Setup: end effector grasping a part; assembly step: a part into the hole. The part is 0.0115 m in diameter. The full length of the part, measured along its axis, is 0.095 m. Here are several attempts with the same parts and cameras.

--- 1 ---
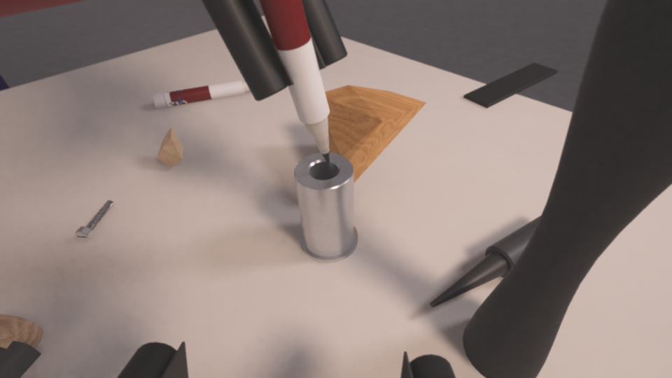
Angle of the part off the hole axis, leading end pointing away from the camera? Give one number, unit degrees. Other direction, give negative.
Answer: +4
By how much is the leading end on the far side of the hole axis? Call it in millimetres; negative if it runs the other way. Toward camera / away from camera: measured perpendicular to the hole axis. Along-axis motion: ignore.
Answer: -2
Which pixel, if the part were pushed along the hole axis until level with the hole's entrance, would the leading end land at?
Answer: (328, 171)

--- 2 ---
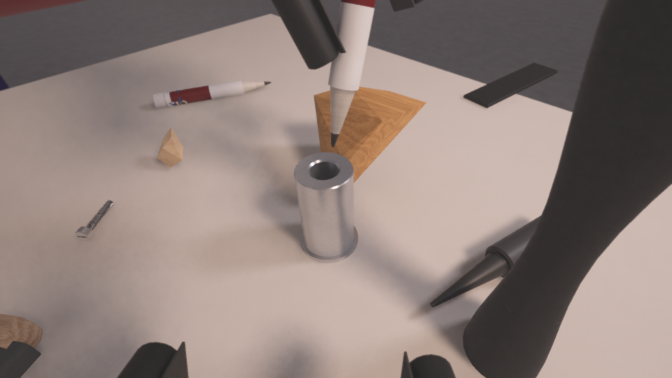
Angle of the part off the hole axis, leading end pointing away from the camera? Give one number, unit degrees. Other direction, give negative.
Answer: -14
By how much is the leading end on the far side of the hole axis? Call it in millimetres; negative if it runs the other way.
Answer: -1
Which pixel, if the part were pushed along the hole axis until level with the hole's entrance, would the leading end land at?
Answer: (333, 169)

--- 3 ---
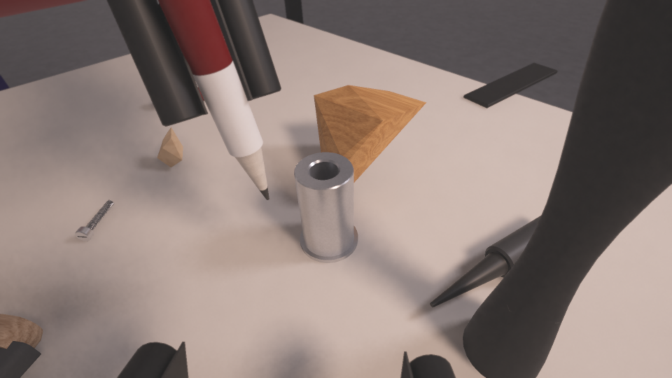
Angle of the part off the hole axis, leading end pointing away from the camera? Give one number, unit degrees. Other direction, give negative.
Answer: -2
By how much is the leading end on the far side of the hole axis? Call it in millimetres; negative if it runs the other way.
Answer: -18
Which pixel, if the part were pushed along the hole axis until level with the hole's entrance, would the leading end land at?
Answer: (269, 207)

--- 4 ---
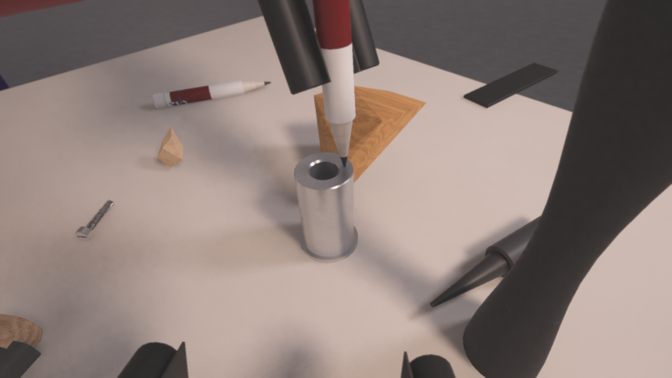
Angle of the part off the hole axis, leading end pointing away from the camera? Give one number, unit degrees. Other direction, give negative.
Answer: -2
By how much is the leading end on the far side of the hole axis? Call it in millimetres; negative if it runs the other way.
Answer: +1
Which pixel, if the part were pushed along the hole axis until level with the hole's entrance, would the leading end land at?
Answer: (344, 166)

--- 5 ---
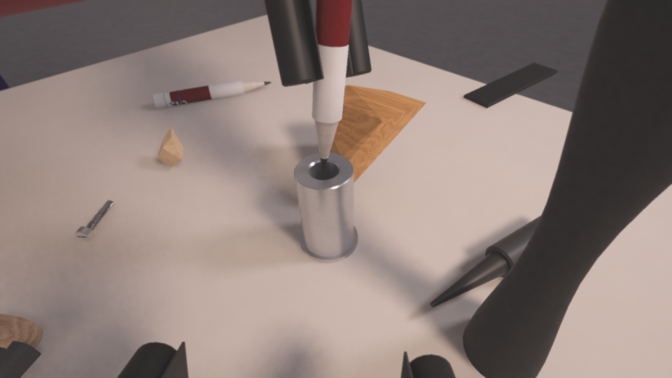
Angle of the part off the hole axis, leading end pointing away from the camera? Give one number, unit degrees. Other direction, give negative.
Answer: -5
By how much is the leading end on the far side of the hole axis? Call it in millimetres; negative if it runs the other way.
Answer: 0
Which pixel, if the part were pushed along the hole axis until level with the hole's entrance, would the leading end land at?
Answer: (323, 169)

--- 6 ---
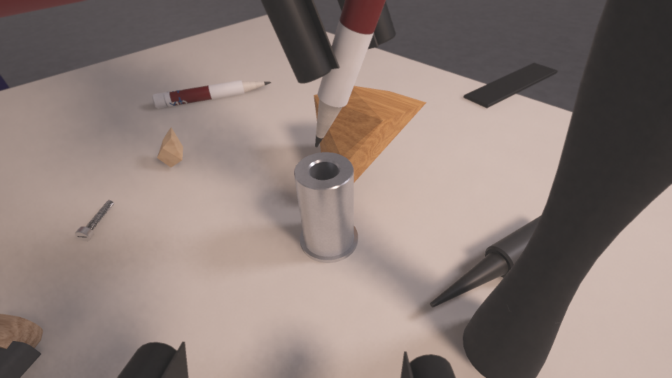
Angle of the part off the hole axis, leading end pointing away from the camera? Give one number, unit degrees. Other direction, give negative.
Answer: +6
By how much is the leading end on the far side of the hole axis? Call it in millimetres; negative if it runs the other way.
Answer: +4
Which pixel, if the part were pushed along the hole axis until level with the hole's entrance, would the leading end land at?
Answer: (317, 163)

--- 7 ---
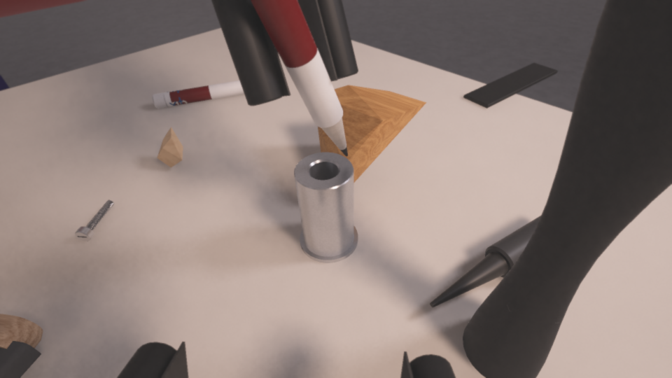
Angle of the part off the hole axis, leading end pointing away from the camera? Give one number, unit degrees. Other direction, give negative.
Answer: +13
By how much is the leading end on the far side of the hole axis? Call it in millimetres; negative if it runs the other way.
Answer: +4
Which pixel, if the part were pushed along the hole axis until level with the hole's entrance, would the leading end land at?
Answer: (346, 162)

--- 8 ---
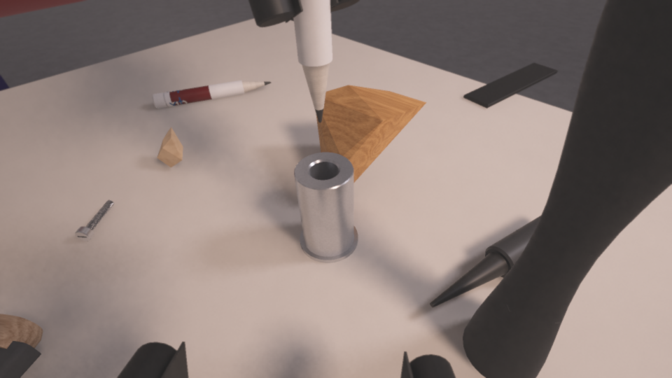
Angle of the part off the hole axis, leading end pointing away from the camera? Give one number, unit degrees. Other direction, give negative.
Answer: 0
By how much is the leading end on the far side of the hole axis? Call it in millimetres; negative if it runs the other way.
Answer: 0
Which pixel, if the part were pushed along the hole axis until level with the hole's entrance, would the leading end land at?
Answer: (323, 169)
